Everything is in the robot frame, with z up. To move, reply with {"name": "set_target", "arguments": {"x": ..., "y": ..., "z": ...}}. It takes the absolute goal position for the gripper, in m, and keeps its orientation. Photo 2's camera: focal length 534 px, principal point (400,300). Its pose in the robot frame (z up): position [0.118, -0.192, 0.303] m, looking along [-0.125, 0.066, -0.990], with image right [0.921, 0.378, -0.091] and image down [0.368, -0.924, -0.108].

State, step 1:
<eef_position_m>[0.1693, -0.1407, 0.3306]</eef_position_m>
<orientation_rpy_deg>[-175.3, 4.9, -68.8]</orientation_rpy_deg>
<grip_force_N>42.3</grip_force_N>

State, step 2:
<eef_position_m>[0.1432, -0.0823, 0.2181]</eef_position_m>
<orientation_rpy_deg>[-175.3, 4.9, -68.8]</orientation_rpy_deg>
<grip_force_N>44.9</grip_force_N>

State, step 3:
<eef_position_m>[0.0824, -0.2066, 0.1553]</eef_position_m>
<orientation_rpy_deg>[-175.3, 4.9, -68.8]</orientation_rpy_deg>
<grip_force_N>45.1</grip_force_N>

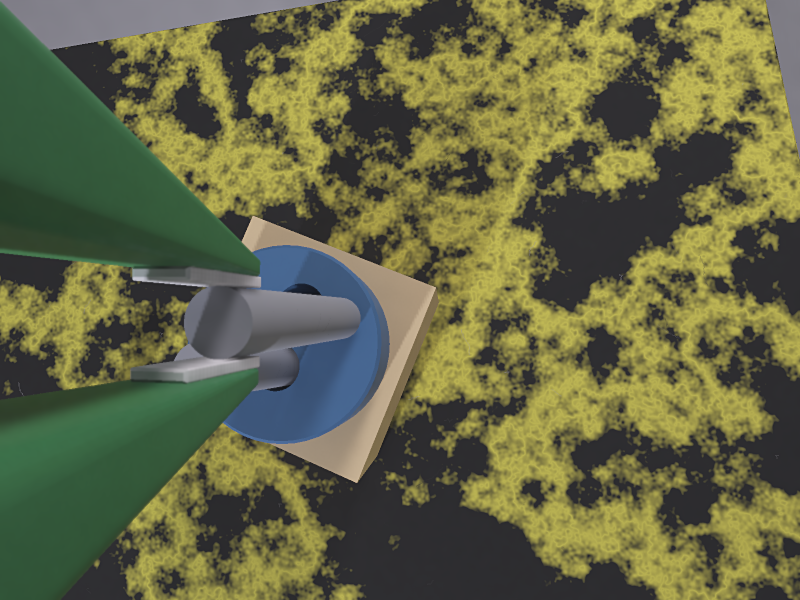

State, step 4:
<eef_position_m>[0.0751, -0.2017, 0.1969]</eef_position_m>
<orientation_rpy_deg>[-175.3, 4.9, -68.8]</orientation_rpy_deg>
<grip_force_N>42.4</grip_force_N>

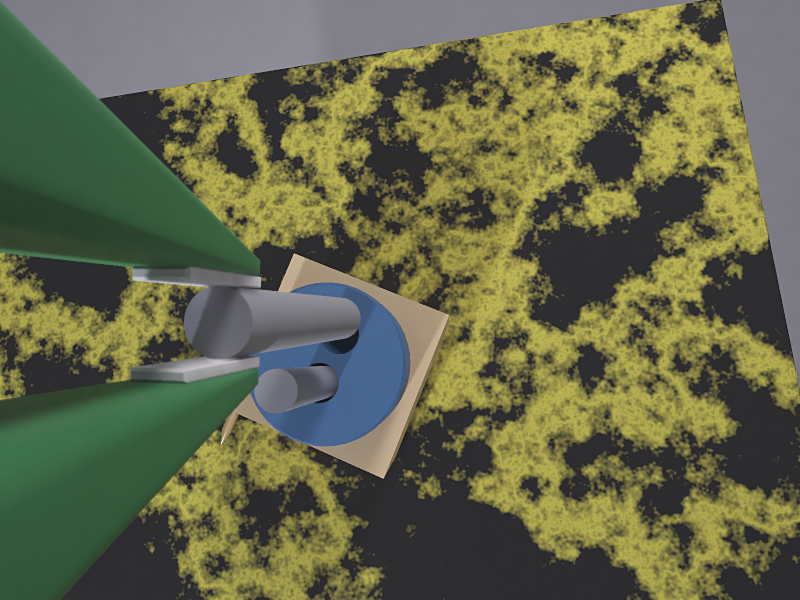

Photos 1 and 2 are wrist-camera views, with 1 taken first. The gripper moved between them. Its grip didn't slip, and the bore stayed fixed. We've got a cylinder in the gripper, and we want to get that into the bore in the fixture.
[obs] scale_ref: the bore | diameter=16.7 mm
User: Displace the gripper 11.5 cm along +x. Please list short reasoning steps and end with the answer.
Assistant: Now at [0.0751, -0.2017, 0.1969]
Move by [0.1150, 0.0000, 0.0000]
x: 0.0751 + 0.1150 = 0.1901
y: -0.2017 + 0.0000 = -0.2017
z: 0.1969 + 0.0000 = 0.1969
Answer: {"name": "set_target", "arguments": {"x": 0.1901, "y": -0.2017, "z": 0.1969}}
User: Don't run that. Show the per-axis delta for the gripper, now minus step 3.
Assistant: [-0.0073, 0.0049, 0.0416]
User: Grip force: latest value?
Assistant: 42.4 N
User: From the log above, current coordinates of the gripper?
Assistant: [0.0751, -0.2017, 0.1969]
